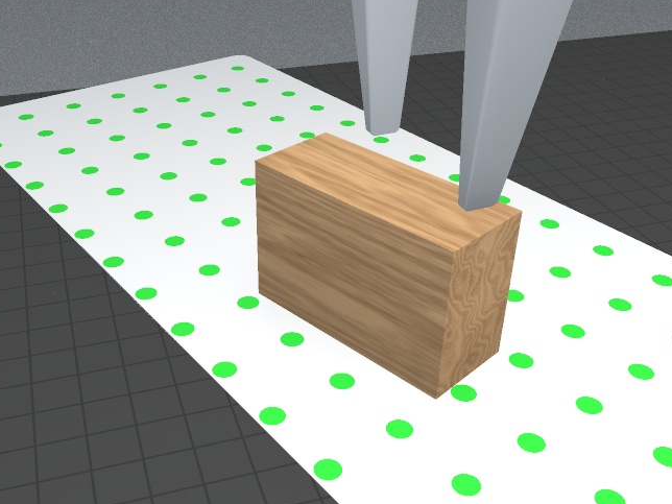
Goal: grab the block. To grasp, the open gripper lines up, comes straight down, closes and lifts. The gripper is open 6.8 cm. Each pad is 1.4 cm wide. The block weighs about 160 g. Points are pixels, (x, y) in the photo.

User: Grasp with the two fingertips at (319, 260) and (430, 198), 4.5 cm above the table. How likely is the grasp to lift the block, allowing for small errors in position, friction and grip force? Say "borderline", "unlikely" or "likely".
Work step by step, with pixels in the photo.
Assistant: Way in: clear.
The fingers overlap it by 1.9 cm from their tips.
Width at the pads: 4.0 cm
Once gripped, the pads press on it head-on.
Weight: about 160 g
Center of mass: (376, 256), 0.1 cm horizontally from the middle of where it's gripped
The pads can hold that.
Answer: likely
